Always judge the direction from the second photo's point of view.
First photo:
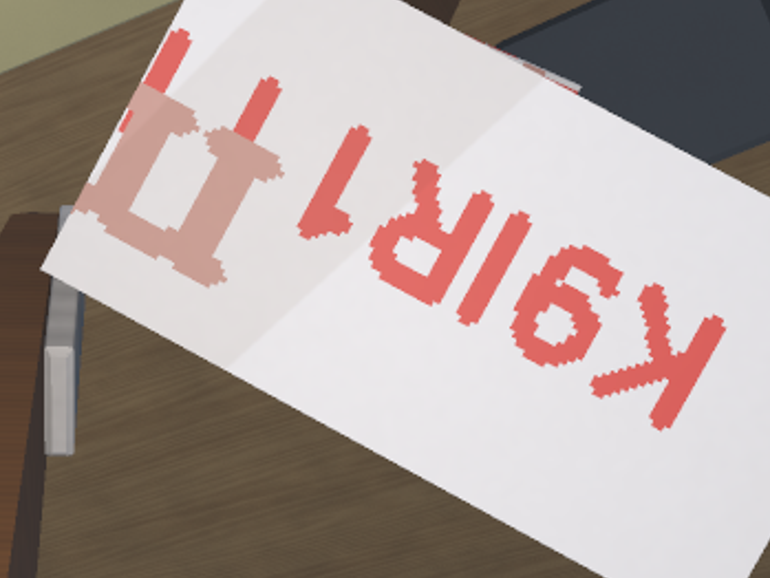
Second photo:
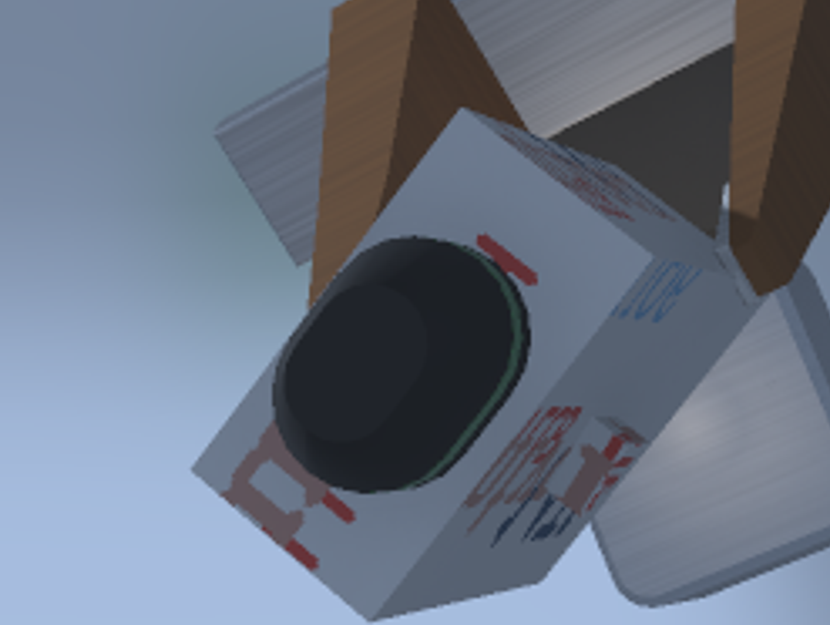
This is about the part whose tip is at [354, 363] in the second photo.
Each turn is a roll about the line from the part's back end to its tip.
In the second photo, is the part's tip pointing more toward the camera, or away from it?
toward
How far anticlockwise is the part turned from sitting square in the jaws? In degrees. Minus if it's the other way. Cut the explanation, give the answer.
+27
